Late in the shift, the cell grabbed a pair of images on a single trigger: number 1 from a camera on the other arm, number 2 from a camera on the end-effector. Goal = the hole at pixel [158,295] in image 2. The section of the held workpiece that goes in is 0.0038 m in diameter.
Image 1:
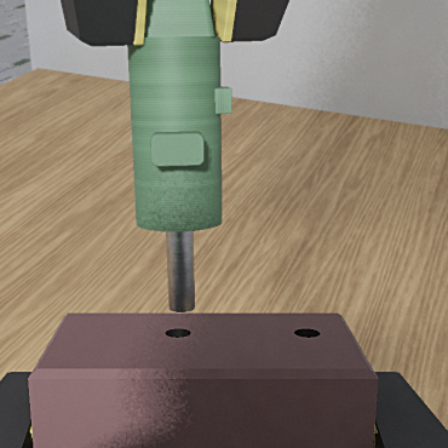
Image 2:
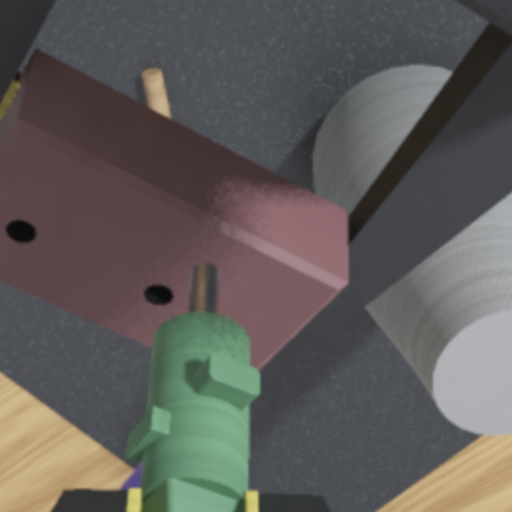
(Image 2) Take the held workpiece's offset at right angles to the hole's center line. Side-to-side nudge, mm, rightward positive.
-6 mm
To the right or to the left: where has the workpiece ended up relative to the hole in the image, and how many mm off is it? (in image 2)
To the right, 6 mm
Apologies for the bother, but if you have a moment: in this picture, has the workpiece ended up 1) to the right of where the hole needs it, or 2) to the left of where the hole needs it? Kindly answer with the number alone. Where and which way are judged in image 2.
1
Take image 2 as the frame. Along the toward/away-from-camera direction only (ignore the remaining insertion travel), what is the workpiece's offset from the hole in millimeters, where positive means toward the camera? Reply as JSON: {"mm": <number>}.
{"mm": 15}
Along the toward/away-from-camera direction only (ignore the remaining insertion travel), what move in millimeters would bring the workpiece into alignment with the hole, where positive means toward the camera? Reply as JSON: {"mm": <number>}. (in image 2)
{"mm": -15}
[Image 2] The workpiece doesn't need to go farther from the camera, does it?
Yes, it does.
